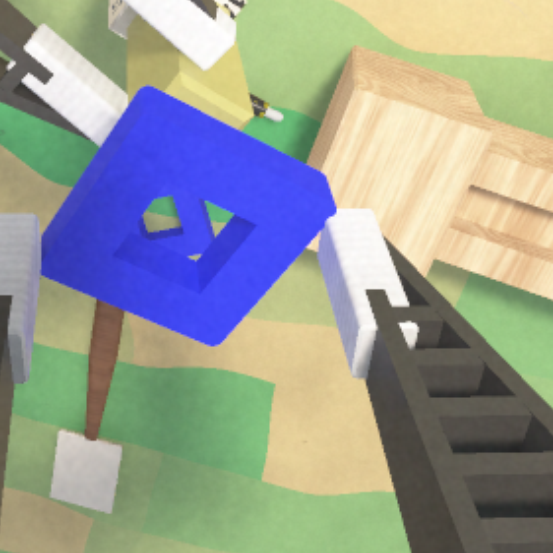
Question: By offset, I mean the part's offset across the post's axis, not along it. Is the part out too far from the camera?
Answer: Yes
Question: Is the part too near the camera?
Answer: No
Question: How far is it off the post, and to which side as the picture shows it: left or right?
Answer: 3.2 mm to the left
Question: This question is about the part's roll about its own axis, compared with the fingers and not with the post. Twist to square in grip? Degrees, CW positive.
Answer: -31°
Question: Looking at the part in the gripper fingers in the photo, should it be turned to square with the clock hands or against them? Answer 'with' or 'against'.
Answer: against
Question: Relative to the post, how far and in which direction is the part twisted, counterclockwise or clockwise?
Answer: It's twisted 3° counterclockwise.
